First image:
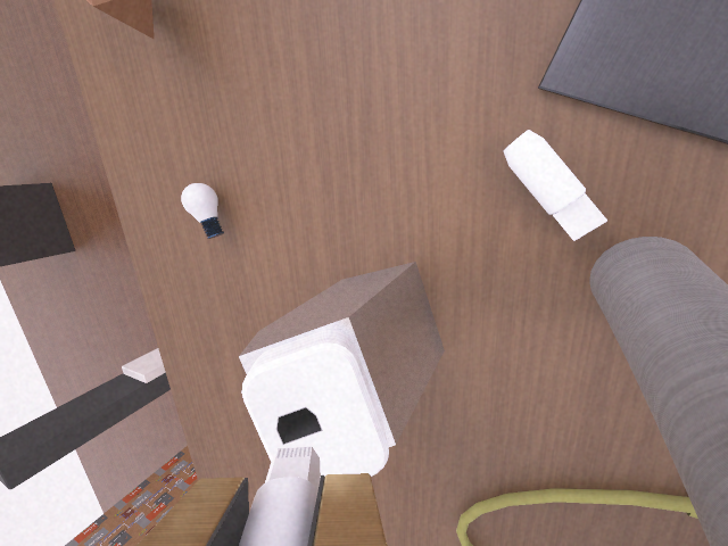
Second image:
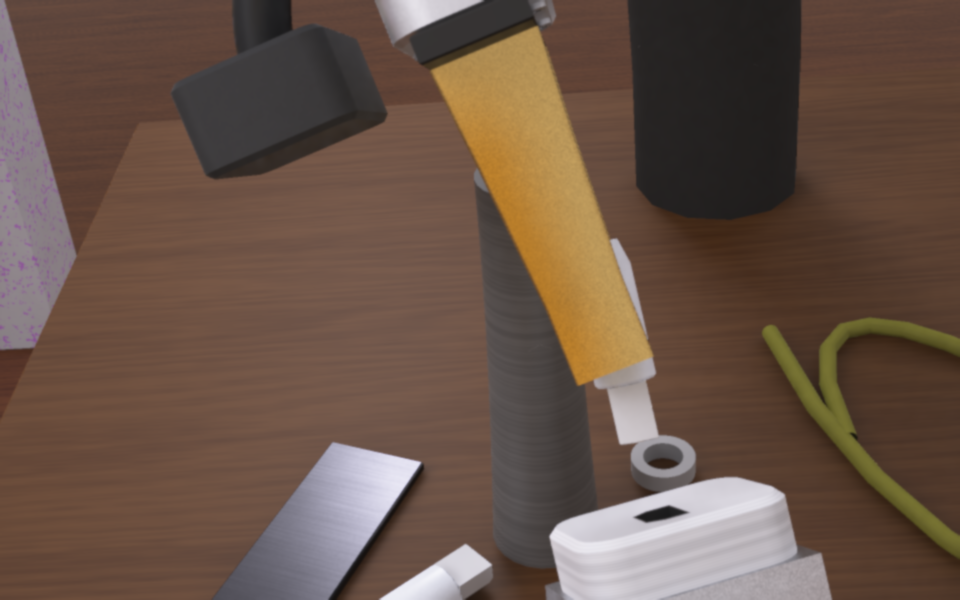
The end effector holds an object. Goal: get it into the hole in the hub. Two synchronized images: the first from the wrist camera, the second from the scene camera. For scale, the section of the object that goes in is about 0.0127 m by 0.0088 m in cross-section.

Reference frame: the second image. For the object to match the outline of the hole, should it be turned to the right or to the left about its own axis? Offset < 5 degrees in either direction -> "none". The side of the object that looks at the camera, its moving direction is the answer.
Right
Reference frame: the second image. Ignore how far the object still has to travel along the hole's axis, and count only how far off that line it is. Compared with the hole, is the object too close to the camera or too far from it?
Too far
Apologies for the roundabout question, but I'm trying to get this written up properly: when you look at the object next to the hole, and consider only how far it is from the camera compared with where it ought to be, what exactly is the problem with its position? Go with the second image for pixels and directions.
It's too far from the camera
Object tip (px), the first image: (296, 461)
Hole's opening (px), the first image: (297, 424)
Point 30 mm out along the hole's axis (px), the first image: (279, 502)
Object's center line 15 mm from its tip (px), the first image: (286, 509)
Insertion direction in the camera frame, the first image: [-0.06, -0.16, 0.99]
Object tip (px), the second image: (639, 438)
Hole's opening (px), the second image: (659, 514)
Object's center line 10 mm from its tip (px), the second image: (629, 395)
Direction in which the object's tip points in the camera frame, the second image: [0.23, 0.97, 0.03]
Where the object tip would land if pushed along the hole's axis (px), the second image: (656, 513)
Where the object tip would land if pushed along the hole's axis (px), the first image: (303, 422)
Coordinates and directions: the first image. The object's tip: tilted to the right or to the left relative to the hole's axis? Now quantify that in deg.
0 degrees
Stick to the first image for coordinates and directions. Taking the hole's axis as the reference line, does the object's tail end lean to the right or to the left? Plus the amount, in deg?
0 degrees
